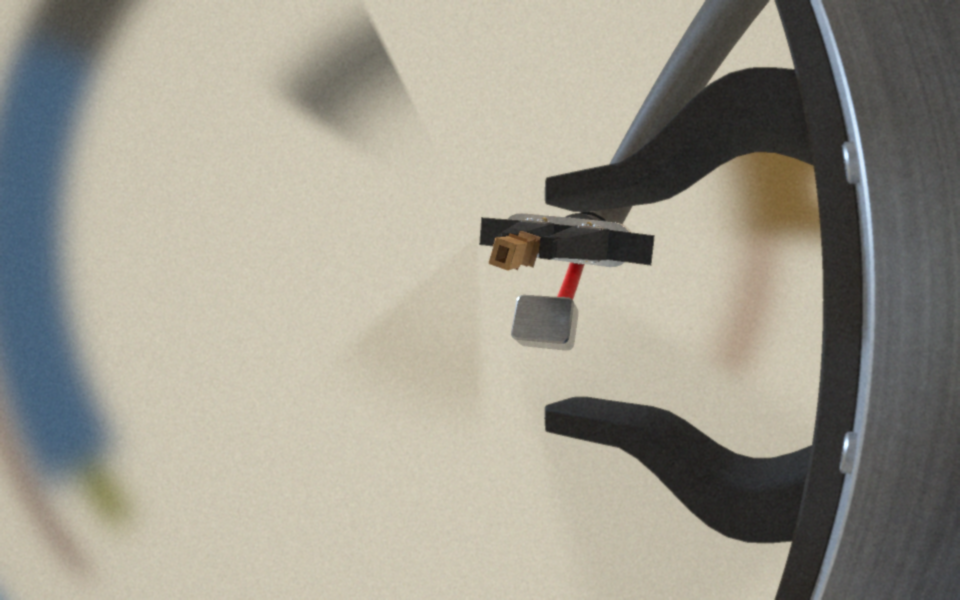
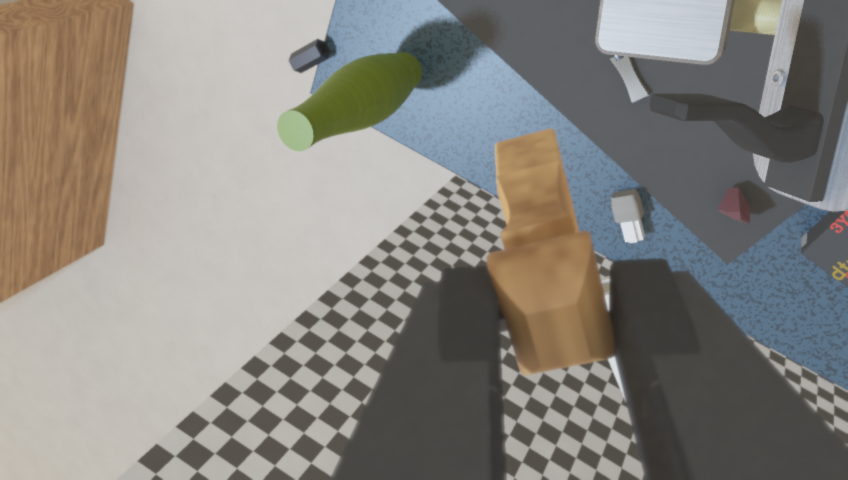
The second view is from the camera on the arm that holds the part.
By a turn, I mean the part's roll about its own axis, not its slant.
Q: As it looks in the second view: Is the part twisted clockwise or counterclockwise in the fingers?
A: Counterclockwise
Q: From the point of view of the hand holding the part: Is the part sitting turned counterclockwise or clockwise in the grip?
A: Counterclockwise
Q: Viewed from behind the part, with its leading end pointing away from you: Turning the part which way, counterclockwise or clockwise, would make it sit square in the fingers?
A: Clockwise
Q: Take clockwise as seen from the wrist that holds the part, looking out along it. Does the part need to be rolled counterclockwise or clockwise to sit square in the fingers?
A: Clockwise
